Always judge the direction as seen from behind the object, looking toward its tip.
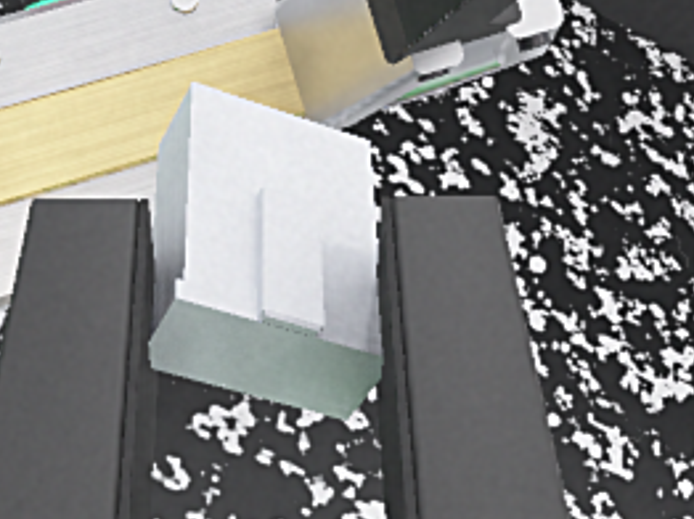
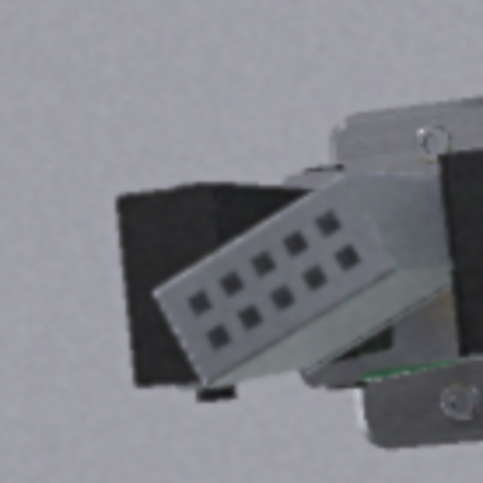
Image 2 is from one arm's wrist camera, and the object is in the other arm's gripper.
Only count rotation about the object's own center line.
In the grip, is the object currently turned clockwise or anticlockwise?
Clockwise
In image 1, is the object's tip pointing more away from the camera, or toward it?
Away
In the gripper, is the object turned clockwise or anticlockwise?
Clockwise
